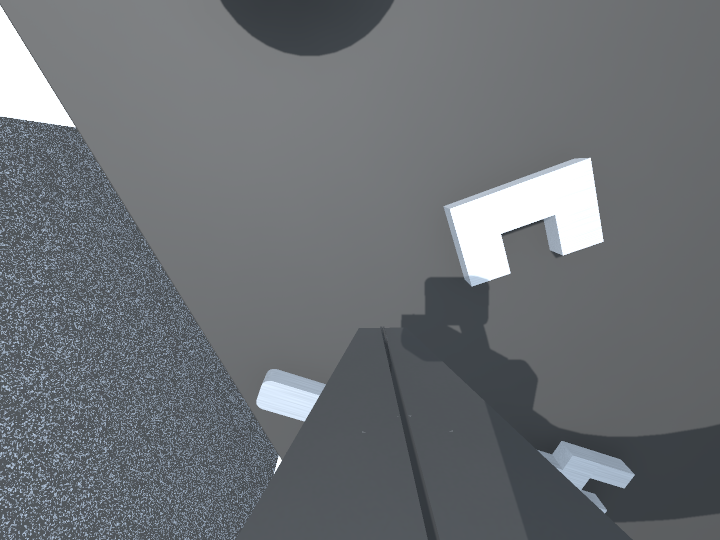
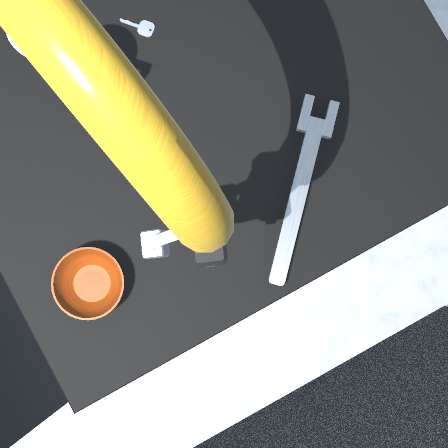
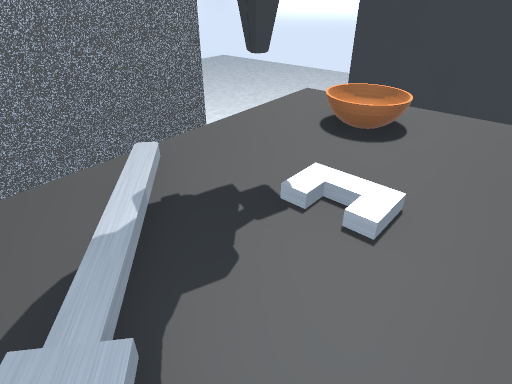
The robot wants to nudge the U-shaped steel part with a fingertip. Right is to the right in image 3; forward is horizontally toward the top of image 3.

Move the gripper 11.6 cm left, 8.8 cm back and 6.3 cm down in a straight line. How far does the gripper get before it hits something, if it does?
All the way
